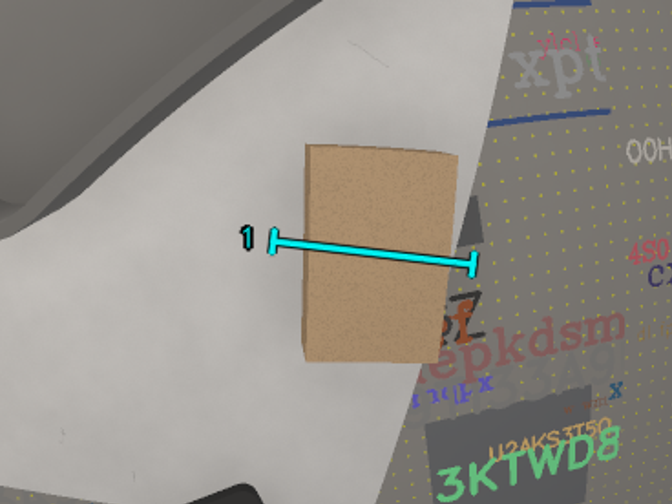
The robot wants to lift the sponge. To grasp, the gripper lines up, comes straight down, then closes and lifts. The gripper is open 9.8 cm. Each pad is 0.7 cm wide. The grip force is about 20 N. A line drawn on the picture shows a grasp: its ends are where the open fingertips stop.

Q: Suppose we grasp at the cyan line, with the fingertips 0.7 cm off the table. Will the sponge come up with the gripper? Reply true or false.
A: false
